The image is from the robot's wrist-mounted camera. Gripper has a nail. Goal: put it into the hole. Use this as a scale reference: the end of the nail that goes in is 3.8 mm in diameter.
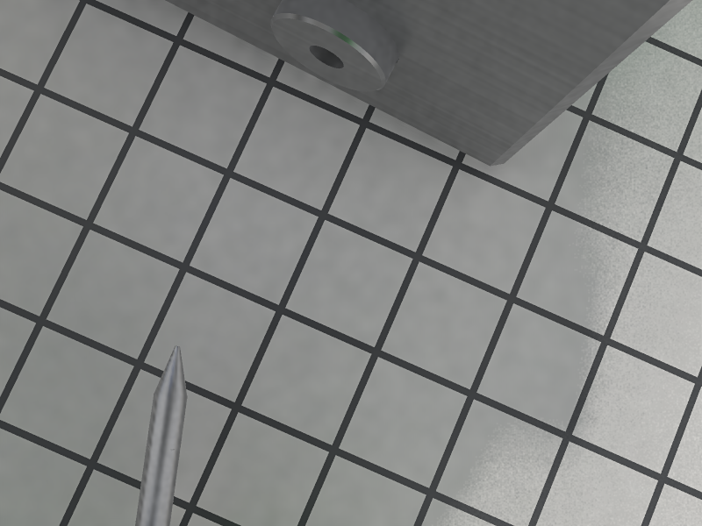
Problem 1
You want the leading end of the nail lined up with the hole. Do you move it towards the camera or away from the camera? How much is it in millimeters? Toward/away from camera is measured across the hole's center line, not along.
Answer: 2.3 mm towards
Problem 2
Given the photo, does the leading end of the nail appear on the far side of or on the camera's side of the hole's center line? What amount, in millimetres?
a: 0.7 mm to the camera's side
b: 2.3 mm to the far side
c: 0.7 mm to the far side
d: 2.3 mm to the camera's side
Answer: b
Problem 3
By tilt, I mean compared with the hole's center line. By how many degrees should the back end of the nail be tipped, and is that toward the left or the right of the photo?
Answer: 20°, toward the left.
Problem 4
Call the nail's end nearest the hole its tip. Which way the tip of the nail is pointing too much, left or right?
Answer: It points too much to the left.
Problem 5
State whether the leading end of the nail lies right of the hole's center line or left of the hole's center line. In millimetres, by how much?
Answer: 0.5 mm right
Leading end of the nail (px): (177, 346)
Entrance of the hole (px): (326, 57)
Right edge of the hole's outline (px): (343, 67)
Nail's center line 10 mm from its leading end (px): (165, 432)
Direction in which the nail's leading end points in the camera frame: [0.11, -0.99, 0.11]
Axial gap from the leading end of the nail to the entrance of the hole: 38.4 mm
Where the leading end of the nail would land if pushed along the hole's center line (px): (327, 65)
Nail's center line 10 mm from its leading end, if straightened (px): (136, 423)
